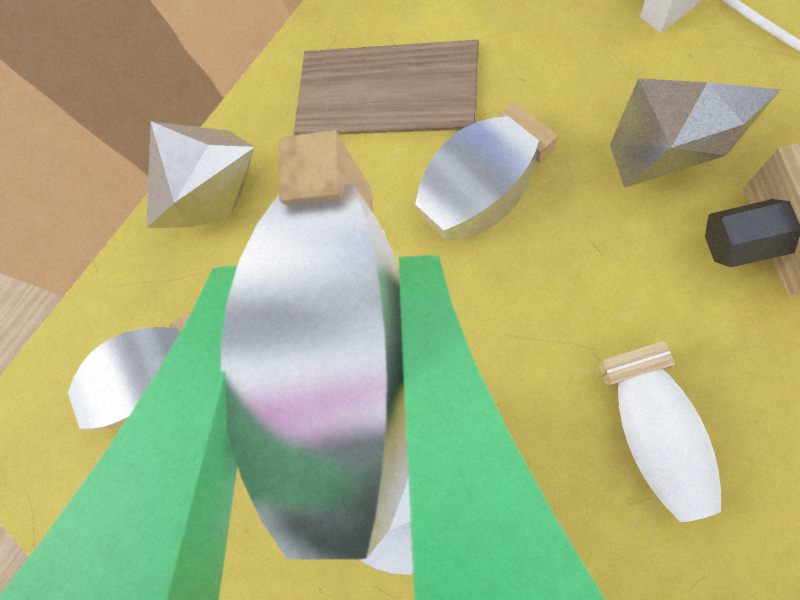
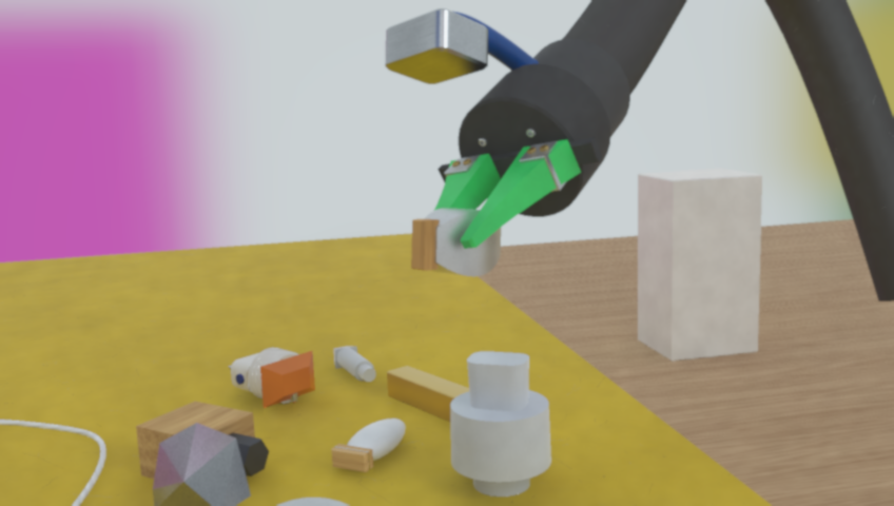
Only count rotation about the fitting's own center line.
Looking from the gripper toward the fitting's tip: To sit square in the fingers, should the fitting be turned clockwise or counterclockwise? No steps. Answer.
clockwise
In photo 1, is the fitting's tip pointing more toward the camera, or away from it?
away
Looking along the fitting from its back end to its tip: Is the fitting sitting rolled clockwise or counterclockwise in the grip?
counterclockwise
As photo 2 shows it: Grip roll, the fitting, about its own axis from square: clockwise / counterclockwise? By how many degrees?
clockwise, 8.8 degrees
